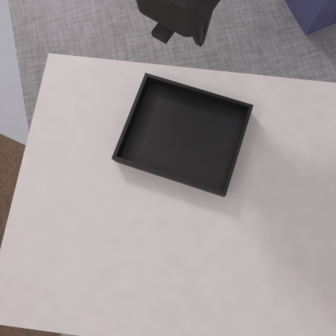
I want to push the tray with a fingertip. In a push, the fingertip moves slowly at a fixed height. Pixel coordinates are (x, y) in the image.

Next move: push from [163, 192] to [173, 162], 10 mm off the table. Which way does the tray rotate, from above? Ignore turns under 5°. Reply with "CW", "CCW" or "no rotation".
no rotation

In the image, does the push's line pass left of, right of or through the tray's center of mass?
Through it

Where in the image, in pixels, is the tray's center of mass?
[184, 134]
